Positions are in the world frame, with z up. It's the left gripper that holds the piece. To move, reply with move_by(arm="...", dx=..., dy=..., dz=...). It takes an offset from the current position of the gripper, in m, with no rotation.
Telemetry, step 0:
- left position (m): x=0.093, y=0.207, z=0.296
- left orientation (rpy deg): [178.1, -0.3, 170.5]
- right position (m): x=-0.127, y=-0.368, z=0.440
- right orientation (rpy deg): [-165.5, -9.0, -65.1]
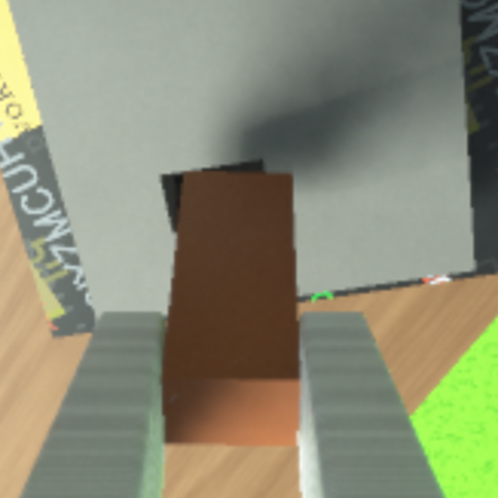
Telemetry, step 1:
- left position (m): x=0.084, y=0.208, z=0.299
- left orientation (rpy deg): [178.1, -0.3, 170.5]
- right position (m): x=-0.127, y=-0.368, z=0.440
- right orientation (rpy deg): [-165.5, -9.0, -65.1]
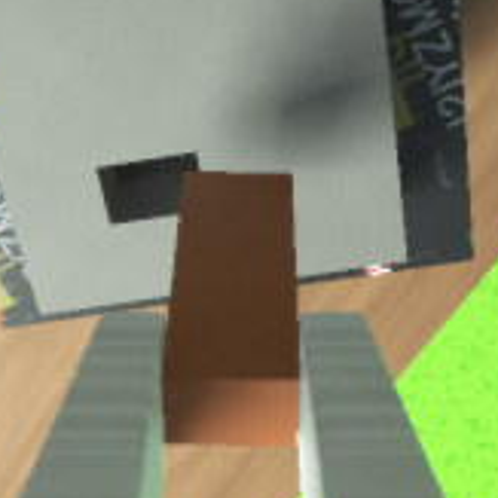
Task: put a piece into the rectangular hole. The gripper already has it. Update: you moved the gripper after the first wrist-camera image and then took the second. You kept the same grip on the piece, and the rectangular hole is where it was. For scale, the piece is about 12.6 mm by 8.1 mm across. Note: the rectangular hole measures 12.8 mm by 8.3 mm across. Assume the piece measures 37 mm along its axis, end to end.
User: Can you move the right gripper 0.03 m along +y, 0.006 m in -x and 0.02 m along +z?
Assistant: move_by(arm="right", dx=-0.006, dy=0.030, dz=0.020)
